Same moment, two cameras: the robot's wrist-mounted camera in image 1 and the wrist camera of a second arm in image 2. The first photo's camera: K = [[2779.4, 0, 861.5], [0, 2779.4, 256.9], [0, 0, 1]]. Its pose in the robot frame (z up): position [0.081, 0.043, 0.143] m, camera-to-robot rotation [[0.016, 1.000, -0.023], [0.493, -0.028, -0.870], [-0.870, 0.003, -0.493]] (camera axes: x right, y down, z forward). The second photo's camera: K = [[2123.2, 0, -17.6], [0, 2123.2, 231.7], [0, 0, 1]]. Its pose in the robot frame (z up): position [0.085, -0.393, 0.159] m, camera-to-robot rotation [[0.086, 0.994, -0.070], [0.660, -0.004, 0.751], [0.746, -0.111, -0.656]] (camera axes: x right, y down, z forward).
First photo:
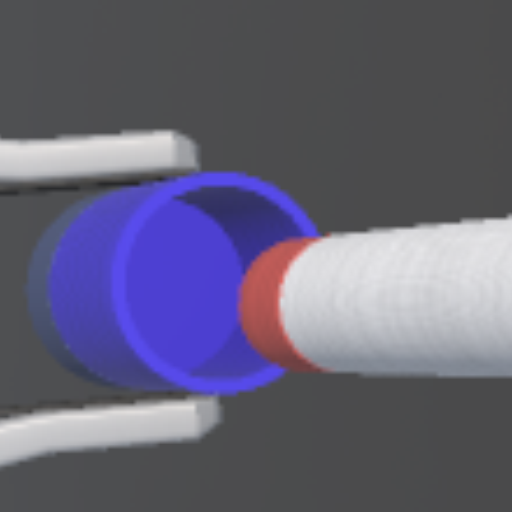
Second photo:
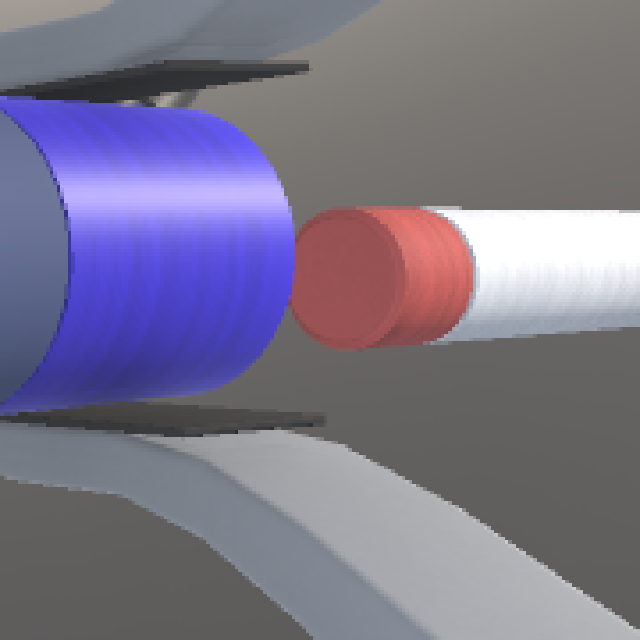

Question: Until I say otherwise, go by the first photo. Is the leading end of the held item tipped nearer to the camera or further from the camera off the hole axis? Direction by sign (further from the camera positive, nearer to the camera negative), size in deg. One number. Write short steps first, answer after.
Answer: If it were straight, the held item would be seen about 18° from end-on
It's seen about 18° from end-on
Its back end leans 18 - 18 = 0°
So: 0
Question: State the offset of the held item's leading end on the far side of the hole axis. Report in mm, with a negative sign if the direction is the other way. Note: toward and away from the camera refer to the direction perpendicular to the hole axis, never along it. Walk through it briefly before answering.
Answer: The first photo: leading end at [300, 305], hole at [222, 282]
The second photo: leading end at [338, 279], hole at [174, 252]
Let g be the gap along the axis, d the offset away from the first photo's camera, and s the offset downward in the first photo
s ≈ 2.8 mm
In the first photo it looks 7.4 mm out along the axis: 0.28 g + 0.96 d - 0.02 s = 7.4
In the second photo it looks 15.0 mm out along the axis: 0.59 g - 0.8 d + 0.04 s = 15.0
Solving: g = 25.6 mm, d = 0.3 mm
So: 0.3
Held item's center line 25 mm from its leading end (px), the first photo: [386, 302]
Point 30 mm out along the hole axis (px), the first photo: [310, 276]
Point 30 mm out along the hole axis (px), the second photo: [365, 248]
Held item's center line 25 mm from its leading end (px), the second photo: [471, 274]
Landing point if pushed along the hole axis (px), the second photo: [173, 285]
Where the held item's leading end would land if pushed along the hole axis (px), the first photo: [226, 308]
